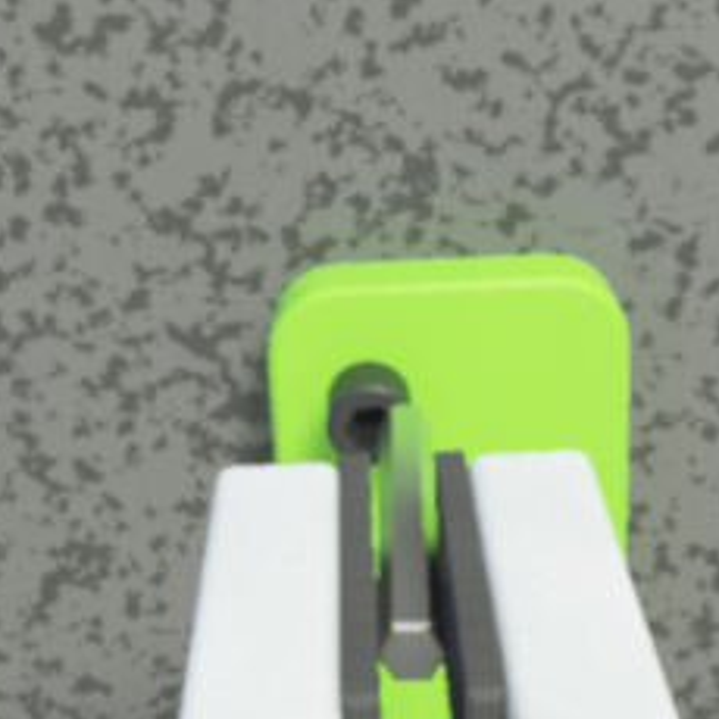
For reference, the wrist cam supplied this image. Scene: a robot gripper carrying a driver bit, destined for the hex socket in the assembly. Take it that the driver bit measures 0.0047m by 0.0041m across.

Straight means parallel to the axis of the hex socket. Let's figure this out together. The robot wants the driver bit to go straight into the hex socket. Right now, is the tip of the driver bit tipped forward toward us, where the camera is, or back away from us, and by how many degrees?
Back away from us, 6 degrees.
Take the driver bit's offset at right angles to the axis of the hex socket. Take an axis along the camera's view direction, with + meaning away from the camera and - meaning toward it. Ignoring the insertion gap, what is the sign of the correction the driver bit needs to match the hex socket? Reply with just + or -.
+
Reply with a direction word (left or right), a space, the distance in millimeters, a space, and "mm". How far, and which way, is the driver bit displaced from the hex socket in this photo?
right 3.3 mm
